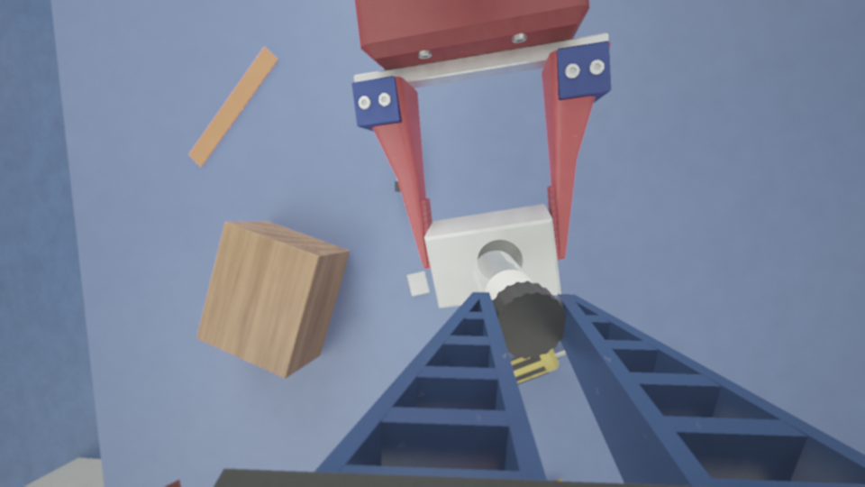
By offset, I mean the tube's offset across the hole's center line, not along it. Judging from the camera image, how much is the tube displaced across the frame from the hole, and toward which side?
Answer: 2.3 mm toward the left
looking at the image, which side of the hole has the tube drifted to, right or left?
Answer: left
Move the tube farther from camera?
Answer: Yes
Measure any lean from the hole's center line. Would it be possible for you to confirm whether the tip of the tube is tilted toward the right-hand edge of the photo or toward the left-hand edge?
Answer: It is tilted toward the left-hand edge.
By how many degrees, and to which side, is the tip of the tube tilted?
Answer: 13° to the left
